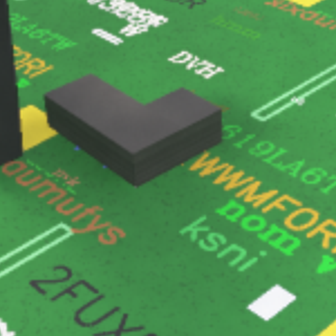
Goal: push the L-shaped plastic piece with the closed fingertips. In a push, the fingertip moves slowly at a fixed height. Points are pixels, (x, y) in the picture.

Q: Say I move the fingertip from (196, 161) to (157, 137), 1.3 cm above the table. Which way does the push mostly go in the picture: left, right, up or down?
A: left

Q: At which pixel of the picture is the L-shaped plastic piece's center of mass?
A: (130, 126)

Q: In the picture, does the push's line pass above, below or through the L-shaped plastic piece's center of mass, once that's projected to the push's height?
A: Through it

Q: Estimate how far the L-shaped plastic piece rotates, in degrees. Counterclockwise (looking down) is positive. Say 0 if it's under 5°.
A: 0
